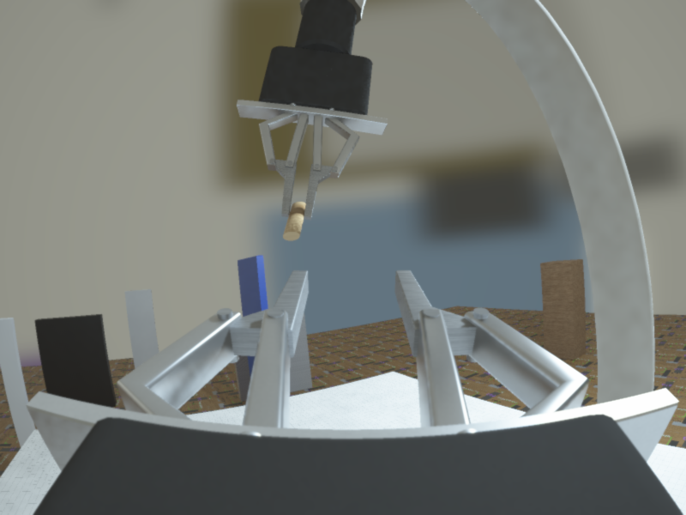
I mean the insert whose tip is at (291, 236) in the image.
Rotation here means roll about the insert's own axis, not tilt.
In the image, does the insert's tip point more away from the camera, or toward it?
toward
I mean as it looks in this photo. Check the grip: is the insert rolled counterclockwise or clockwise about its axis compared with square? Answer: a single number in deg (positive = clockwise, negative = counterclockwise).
-15
